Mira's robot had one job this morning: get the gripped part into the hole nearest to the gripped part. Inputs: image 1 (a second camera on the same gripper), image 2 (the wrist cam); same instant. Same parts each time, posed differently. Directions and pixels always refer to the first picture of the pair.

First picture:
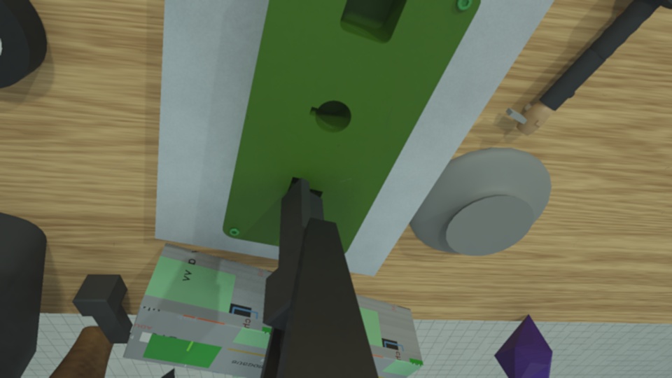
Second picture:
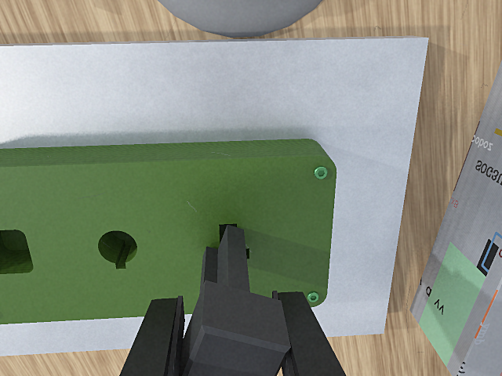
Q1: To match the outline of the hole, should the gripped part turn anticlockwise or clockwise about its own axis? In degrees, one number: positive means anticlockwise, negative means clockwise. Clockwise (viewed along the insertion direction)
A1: 21

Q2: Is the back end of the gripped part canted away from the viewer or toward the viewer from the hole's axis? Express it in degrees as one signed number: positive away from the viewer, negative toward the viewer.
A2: 0

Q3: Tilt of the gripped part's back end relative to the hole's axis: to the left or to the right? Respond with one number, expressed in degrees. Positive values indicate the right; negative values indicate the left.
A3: 2

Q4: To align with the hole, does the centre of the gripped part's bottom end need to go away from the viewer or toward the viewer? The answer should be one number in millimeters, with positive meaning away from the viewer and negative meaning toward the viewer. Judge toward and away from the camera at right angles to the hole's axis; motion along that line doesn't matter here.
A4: -0.1

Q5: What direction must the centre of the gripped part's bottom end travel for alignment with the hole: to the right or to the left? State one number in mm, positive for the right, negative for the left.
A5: 0.0

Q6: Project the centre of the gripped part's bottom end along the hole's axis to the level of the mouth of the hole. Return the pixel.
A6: x=304, y=193

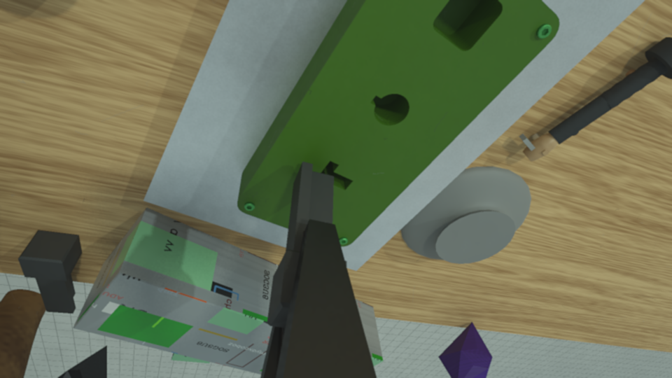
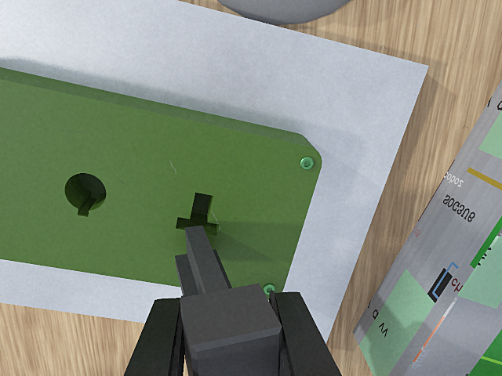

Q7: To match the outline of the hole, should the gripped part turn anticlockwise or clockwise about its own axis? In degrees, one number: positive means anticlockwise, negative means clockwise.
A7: -14

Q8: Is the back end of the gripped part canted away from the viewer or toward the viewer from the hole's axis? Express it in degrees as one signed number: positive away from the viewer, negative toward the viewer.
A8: 10

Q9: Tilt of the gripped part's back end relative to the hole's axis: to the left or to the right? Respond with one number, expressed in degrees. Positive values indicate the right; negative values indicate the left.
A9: -7

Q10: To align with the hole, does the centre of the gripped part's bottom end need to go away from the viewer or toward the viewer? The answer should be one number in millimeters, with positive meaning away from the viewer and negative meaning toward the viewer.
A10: 6.0

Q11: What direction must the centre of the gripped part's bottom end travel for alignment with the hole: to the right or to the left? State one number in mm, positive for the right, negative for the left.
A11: 8.1

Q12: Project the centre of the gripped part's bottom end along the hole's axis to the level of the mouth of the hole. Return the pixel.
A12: x=314, y=170

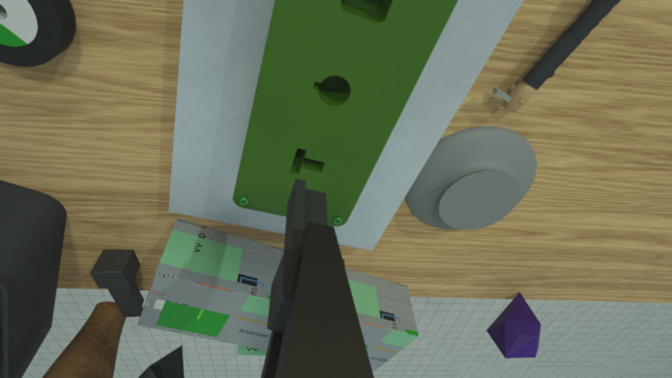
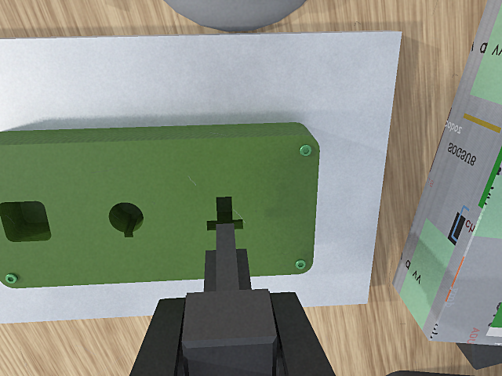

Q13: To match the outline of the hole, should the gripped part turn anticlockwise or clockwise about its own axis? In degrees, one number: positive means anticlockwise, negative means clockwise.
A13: 0

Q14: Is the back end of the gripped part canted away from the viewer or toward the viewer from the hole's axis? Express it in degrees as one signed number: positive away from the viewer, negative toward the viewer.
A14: 0

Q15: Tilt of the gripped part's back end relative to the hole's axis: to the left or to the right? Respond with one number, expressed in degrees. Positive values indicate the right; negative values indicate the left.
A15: 0

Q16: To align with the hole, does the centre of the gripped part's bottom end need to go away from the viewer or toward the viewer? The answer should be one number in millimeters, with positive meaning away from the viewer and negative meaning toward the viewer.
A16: 0.0

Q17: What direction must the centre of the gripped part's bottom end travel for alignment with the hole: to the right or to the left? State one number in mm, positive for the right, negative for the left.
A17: 0.0

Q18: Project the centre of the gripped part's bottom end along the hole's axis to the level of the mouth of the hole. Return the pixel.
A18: x=308, y=164

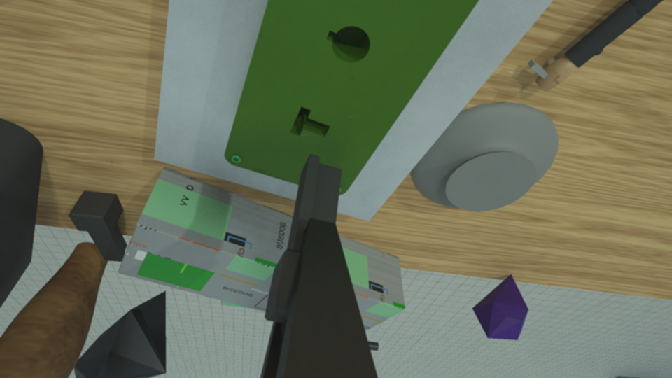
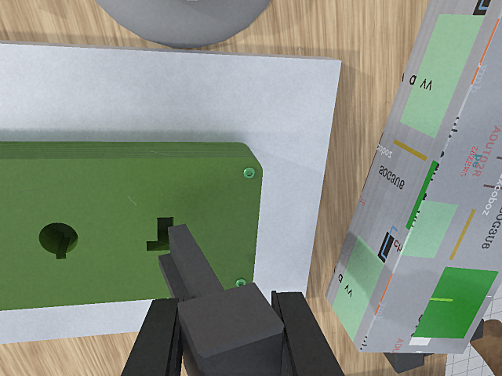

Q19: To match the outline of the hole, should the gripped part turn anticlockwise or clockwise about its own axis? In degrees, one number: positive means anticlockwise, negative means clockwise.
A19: -5

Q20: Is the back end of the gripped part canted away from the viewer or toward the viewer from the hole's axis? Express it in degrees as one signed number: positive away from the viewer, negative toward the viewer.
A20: 11

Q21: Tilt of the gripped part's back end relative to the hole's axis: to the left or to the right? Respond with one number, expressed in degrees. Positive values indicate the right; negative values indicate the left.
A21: -4

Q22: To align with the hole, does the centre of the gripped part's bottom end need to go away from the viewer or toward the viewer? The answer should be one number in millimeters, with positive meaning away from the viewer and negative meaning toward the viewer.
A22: -5.5

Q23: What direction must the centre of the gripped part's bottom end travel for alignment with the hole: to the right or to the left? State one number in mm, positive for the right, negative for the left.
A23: -5.6

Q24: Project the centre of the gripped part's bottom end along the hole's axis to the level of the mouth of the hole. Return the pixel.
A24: x=324, y=137

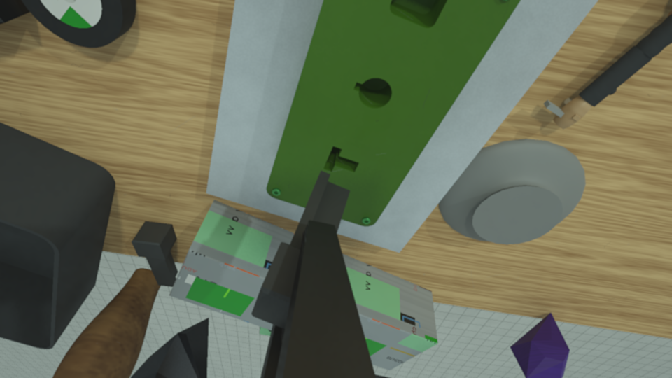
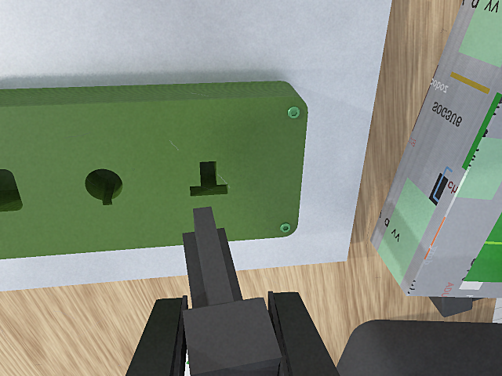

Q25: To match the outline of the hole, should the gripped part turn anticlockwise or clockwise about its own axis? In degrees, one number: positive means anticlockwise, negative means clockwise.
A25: -1

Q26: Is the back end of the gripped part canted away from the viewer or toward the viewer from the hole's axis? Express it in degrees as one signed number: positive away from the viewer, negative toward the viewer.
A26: 3

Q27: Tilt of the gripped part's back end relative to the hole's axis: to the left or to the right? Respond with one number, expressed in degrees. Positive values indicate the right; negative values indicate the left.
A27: -8

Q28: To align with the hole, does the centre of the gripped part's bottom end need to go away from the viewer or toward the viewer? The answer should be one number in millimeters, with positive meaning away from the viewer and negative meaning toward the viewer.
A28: 4.3

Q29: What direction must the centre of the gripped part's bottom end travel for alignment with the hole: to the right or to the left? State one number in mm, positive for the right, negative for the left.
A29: 2.8

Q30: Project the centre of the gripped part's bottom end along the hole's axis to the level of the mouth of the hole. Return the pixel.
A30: x=337, y=154

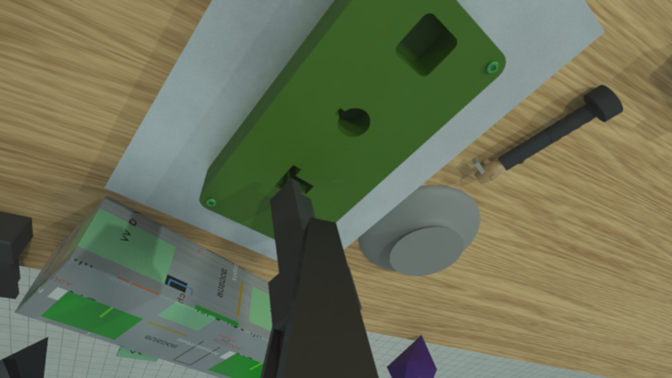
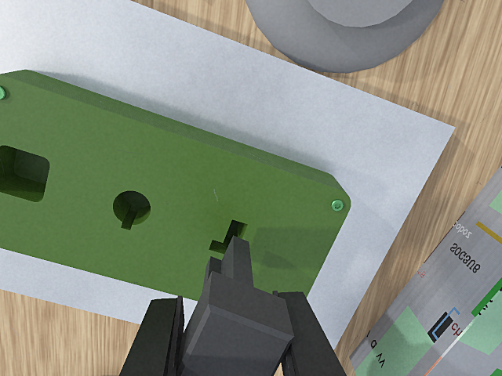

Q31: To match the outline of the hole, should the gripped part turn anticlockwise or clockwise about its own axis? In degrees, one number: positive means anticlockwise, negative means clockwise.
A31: 4

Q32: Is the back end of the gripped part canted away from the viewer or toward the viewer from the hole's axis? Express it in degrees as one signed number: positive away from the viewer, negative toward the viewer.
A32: 1

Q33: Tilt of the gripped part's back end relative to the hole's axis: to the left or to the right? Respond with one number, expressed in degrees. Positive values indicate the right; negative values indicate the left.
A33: 7

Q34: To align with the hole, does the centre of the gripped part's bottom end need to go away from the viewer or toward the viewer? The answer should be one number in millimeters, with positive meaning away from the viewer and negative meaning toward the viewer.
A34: 0.9

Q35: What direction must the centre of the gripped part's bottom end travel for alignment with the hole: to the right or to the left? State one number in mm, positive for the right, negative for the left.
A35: 1.6

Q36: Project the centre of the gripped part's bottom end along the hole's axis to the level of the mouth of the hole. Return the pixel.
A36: x=293, y=181
